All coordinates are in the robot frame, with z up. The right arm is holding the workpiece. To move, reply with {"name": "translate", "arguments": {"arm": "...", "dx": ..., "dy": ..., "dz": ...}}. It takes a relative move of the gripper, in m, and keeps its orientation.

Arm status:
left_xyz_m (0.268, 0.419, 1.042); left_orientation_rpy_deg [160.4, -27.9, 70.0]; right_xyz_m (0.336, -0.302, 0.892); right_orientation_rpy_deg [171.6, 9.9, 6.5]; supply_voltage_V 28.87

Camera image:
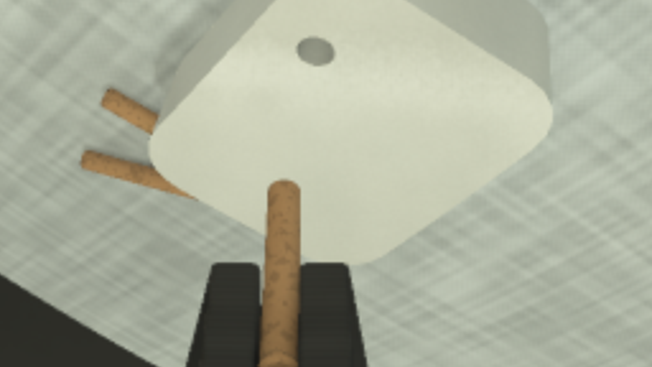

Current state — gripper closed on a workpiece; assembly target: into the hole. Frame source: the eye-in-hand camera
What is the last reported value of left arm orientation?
[160.4, -27.9, 70.0]
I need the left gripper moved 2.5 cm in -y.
{"name": "translate", "arguments": {"arm": "left", "dx": 0.000, "dy": -0.025, "dz": 0.000}}
